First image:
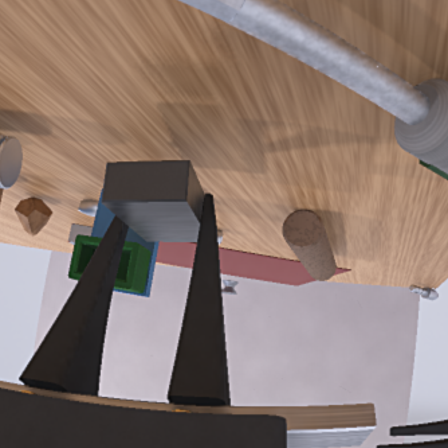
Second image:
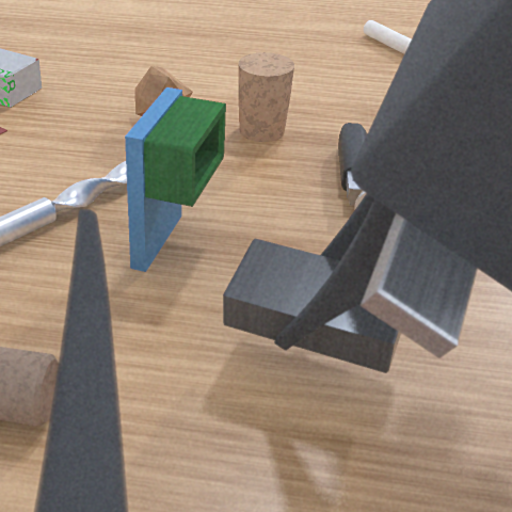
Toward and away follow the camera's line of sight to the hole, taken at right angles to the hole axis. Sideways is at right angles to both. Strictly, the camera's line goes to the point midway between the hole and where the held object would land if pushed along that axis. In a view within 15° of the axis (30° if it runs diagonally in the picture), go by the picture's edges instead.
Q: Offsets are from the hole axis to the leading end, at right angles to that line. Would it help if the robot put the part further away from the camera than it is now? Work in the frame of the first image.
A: Yes
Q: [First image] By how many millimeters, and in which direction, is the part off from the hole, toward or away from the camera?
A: 32.5 mm toward the camera
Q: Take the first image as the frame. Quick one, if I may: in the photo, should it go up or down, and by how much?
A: Down, 28.2 mm
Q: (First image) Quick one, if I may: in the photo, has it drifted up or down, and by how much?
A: Up, 28.2 mm
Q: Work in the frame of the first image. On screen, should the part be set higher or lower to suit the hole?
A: lower
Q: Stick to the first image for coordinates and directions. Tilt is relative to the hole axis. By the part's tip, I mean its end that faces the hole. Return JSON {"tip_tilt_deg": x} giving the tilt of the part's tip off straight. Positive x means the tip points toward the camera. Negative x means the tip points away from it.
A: {"tip_tilt_deg": -3}
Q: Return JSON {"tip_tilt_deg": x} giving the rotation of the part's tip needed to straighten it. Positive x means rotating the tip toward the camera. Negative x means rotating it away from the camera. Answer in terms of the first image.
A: {"tip_tilt_deg": 3}
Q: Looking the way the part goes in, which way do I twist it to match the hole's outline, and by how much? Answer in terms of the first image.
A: Clockwise, 7°
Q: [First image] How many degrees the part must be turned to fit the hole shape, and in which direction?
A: 7° clockwise
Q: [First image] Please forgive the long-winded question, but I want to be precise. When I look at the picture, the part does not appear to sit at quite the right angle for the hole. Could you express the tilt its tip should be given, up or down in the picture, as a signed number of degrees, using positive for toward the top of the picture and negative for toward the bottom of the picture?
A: +2°
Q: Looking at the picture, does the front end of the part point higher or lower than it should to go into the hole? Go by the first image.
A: lower
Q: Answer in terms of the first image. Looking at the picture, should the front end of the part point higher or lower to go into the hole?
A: higher
